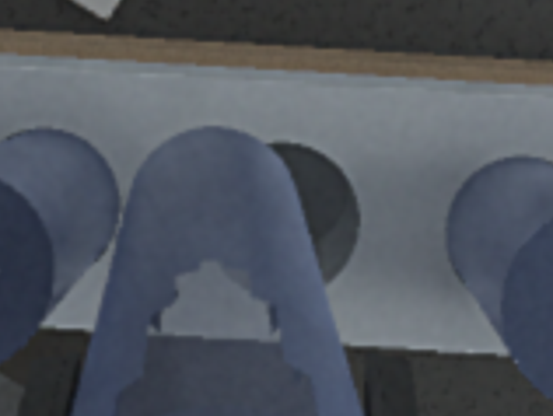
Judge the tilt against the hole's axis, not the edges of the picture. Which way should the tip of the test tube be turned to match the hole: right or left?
Right
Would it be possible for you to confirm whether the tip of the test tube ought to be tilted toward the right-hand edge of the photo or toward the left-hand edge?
It ought to be tilted toward the right-hand edge.
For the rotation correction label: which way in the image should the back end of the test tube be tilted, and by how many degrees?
Left, 4°
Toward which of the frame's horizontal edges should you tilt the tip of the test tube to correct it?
Toward the bottom edge
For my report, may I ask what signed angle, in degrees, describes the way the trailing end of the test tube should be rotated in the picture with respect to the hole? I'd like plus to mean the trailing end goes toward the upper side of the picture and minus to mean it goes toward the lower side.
+5°
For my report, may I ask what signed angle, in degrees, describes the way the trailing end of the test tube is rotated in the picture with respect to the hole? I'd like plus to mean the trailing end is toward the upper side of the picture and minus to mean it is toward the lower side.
-5°
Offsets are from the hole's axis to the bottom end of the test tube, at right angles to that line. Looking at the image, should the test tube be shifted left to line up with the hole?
No
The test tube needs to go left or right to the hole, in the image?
Right
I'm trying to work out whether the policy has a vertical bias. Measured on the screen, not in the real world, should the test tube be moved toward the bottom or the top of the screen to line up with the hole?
Bottom
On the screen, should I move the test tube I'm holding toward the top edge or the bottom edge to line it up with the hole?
bottom
